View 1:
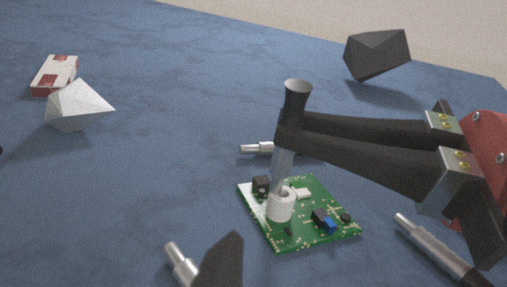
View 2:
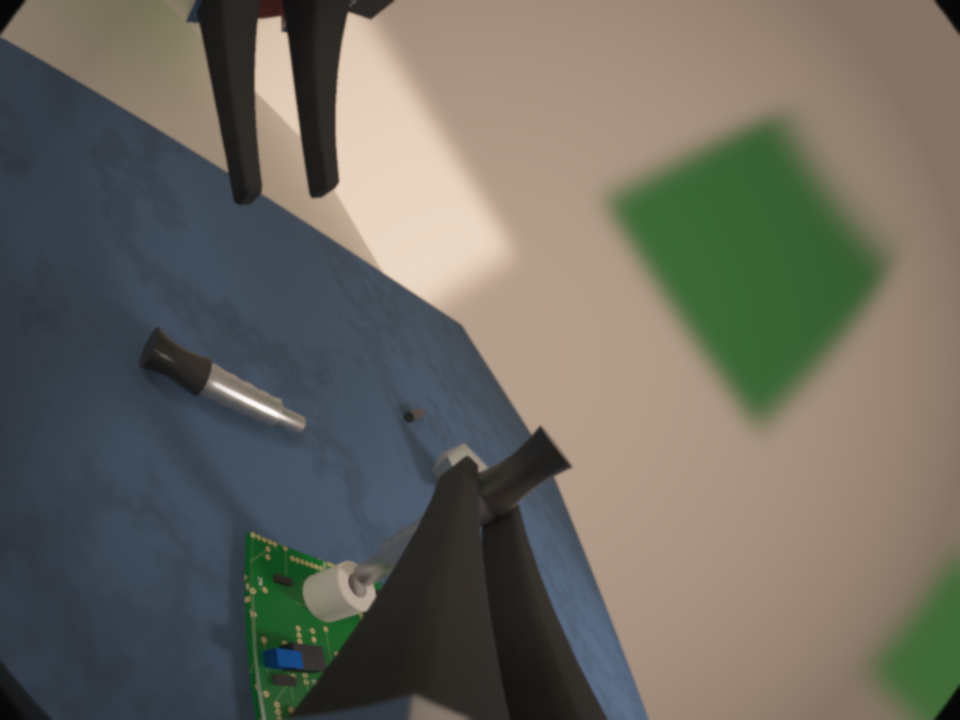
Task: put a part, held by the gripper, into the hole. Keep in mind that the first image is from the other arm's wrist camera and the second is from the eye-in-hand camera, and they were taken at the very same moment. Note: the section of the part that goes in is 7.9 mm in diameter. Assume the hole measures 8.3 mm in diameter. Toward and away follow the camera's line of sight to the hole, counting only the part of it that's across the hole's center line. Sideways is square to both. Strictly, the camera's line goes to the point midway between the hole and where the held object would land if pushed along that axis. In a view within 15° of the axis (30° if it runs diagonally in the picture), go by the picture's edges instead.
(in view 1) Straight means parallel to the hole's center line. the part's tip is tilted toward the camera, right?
no
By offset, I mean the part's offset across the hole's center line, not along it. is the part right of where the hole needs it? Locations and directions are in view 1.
no
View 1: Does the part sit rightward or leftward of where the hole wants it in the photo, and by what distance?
Leftward, 5.0 mm
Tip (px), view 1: x=275, y=190
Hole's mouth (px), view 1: x=282, y=193
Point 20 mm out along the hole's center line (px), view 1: x=289, y=166
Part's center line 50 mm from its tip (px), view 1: x=290, y=123
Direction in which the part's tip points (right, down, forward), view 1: [-0.12, 0.79, 0.60]
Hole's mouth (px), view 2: x=357, y=585
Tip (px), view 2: x=363, y=575
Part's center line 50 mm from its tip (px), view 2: x=487, y=496
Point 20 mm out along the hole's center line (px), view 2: x=407, y=564
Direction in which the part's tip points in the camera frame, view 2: [-0.78, 0.62, 0.07]
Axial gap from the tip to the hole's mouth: 0.5 mm
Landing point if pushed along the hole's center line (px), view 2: x=362, y=575
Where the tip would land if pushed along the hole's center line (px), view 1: x=275, y=191
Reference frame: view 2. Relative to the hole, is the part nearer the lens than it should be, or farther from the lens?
Farther
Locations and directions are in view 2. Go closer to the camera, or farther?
Closer.
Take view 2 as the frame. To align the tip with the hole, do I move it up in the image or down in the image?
Down
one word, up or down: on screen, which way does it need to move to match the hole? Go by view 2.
down
